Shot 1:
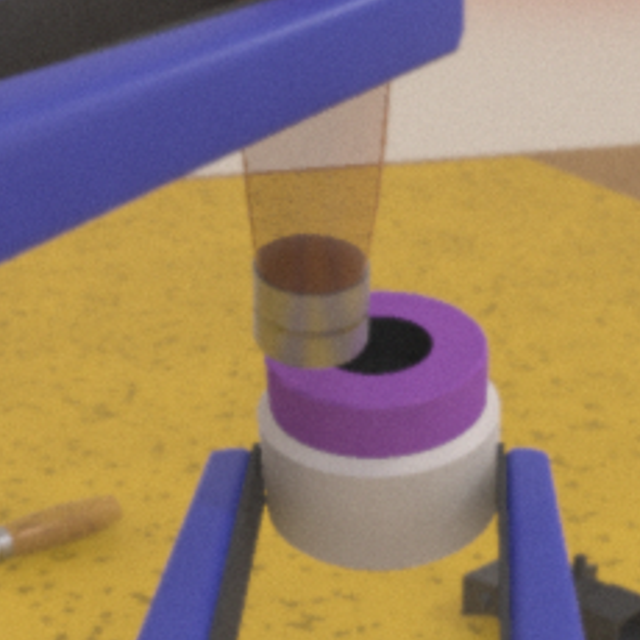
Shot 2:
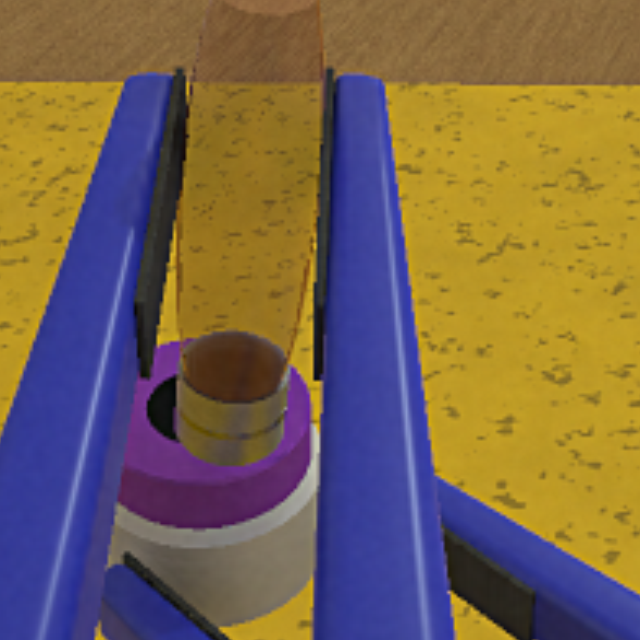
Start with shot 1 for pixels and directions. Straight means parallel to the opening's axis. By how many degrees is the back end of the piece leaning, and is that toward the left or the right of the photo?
4°, toward the right.
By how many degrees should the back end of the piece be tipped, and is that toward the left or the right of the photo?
4°, toward the left.
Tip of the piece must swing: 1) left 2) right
2
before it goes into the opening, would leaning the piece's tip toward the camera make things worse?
no
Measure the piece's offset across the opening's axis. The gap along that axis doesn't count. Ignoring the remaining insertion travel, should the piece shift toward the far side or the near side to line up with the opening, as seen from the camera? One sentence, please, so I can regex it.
It should shift toward the far side.
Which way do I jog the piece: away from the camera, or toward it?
away
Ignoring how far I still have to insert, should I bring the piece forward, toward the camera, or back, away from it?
I should bring it back.
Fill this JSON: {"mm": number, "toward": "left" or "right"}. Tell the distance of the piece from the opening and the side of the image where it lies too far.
{"mm": 7.4, "toward": "left"}
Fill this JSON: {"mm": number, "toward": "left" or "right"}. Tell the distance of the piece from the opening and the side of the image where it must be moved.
{"mm": 7.4, "toward": "right"}
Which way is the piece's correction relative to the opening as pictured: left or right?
Right
